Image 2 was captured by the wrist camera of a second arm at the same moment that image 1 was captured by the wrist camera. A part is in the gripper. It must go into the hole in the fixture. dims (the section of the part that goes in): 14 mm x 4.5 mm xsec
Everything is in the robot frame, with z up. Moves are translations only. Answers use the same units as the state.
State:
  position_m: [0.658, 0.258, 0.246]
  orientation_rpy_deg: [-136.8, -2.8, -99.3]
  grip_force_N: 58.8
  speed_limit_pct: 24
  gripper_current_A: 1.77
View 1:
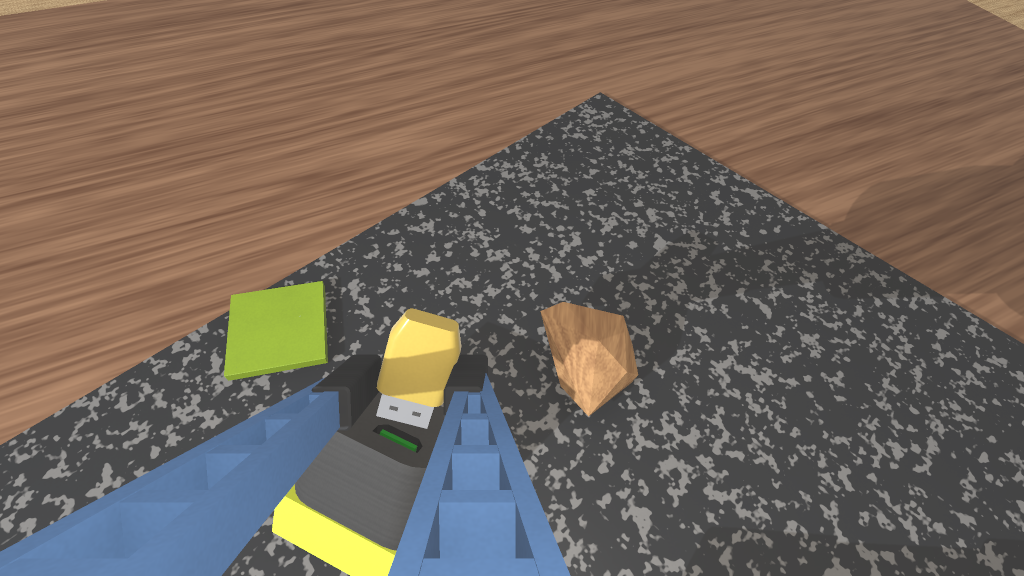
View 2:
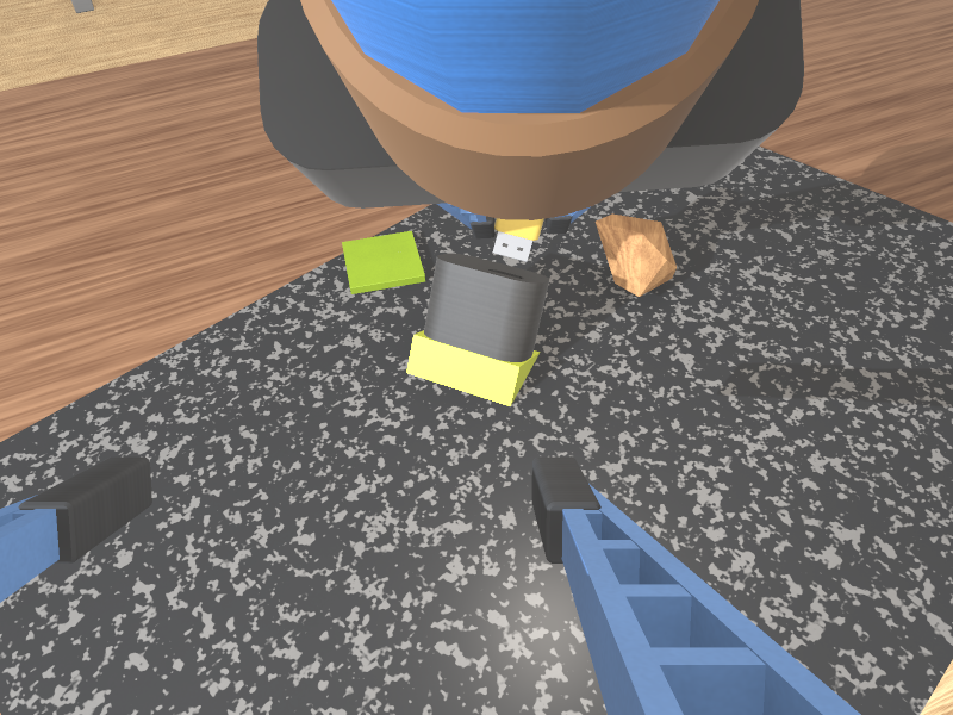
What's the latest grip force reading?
58.8 N
